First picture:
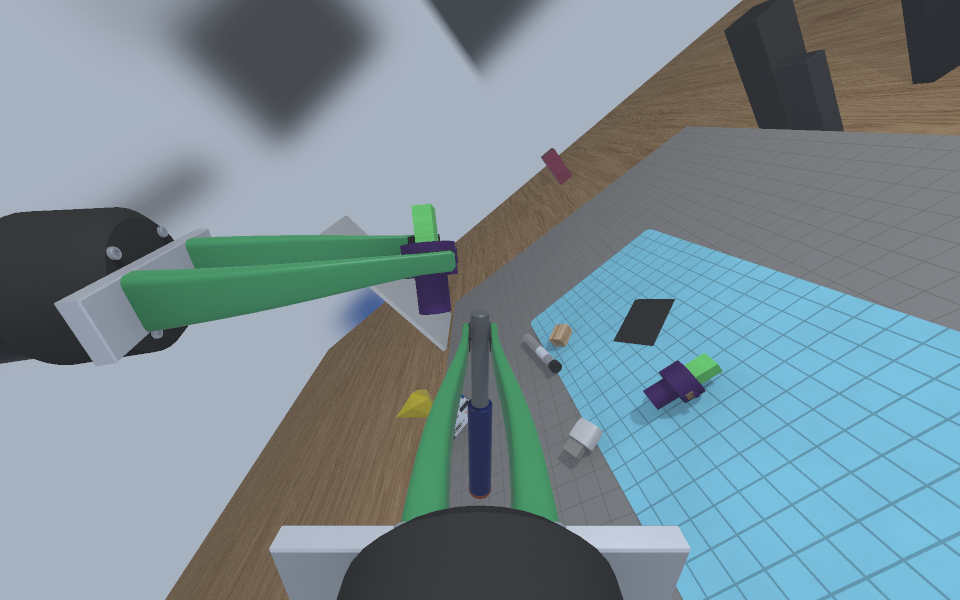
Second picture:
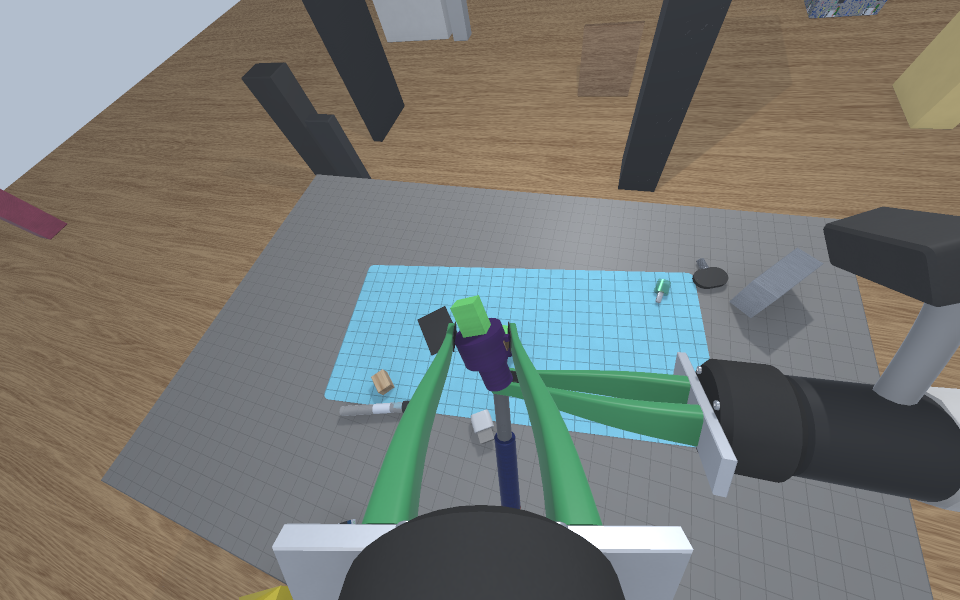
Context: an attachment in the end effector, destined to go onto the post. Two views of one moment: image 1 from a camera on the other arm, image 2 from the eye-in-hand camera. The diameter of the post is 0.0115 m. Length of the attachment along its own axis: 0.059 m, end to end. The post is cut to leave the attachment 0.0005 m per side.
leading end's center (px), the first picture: x=435, y=312
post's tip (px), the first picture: x=479, y=311
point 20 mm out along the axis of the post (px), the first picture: x=479, y=279
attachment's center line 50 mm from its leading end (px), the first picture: x=425, y=222
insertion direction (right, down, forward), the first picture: [0.00, 0.94, 0.35]
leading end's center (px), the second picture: x=499, y=381
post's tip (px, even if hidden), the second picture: x=498, y=363
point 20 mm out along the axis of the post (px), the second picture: x=496, y=338
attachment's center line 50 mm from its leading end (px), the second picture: x=470, y=314
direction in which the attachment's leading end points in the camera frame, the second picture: [0.36, 0.87, 0.33]
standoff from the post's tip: 3 mm
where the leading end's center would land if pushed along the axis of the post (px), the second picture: x=499, y=386
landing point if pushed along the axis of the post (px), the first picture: x=435, y=317
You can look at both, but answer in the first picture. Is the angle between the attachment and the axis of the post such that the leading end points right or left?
right
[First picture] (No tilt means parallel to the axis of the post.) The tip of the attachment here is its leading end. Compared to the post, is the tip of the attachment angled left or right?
Right.
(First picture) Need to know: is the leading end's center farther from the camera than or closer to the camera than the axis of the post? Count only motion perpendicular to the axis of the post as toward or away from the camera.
closer
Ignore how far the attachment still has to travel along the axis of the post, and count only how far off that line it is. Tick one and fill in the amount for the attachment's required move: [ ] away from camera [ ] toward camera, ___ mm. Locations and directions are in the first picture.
Away from camera, 6 mm
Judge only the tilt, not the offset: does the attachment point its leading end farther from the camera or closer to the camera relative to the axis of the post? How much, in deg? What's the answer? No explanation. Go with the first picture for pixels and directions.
closer, 15°
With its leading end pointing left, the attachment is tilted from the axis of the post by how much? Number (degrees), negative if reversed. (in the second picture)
-16
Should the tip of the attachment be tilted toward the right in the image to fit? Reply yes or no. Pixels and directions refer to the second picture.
no
